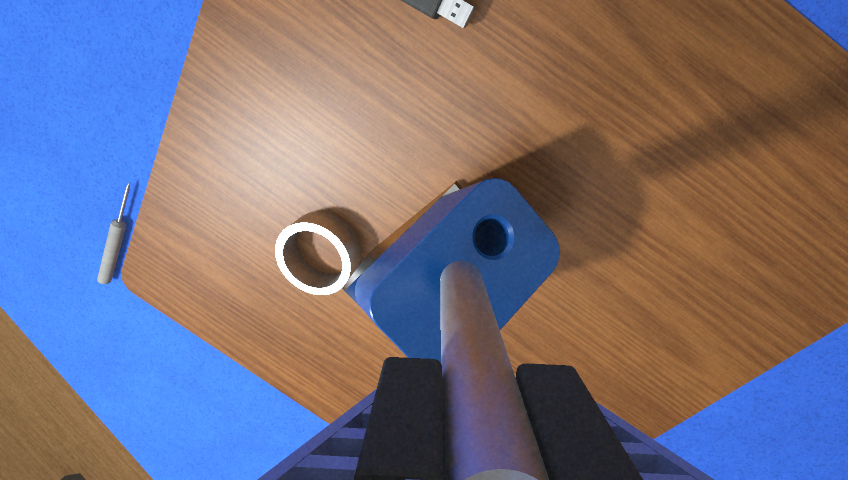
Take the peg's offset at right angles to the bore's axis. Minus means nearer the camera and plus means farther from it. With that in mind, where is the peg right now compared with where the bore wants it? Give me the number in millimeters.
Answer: -15.7 mm

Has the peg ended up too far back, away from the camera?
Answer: No

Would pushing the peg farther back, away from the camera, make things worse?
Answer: No

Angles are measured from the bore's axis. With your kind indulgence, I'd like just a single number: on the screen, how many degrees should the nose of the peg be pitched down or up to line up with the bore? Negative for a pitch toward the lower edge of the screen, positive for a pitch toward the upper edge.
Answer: -15°

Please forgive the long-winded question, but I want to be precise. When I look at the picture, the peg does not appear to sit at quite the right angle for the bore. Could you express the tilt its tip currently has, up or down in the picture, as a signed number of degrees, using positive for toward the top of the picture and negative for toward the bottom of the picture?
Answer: +15°

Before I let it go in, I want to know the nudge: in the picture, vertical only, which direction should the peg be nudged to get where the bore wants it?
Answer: Up

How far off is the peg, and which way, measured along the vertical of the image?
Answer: 15.1 mm toward the bottom

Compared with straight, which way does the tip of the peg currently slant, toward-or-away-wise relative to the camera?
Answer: Away from the camera

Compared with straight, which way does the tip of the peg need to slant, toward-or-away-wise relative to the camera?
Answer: Toward the camera
